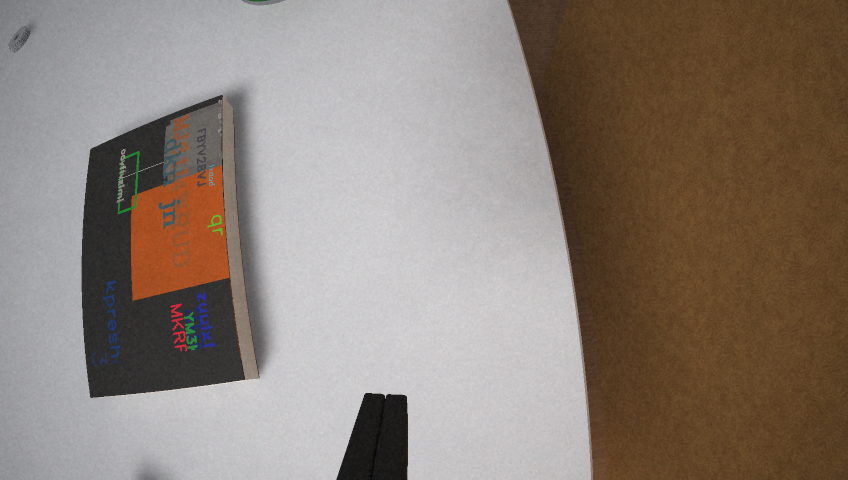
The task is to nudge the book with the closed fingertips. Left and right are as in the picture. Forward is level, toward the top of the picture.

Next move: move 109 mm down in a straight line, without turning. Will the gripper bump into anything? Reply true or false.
false
